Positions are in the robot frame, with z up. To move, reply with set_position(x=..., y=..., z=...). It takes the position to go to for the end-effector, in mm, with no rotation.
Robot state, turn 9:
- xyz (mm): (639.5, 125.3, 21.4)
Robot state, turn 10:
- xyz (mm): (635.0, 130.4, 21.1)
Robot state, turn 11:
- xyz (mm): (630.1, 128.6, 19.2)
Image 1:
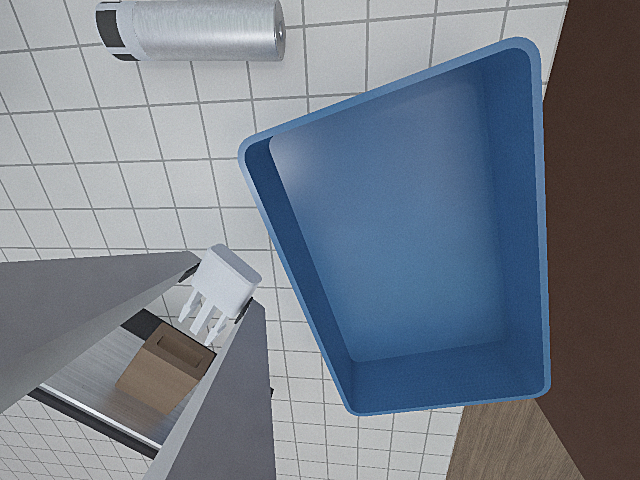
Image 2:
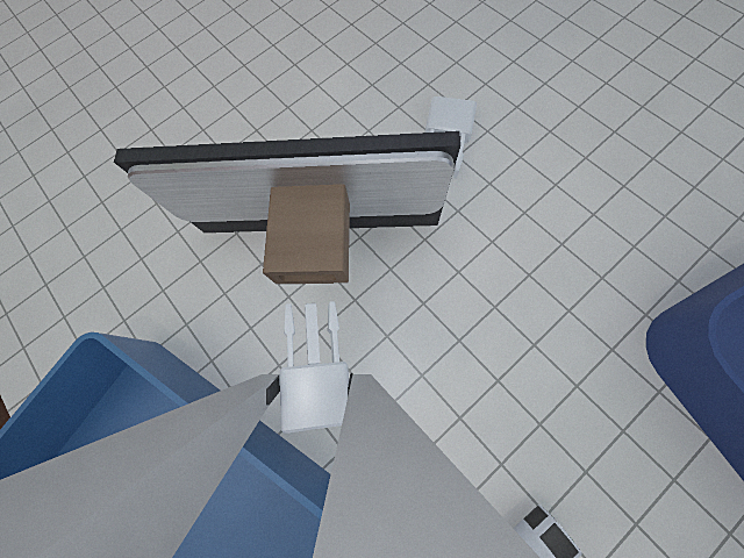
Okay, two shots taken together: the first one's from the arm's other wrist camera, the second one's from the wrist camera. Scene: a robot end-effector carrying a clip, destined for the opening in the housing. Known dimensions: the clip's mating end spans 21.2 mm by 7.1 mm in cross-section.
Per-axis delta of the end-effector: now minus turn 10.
(-4.9, -1.8, -1.9)
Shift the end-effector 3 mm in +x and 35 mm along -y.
set_position(x=633.1, y=93.6, z=19.2)
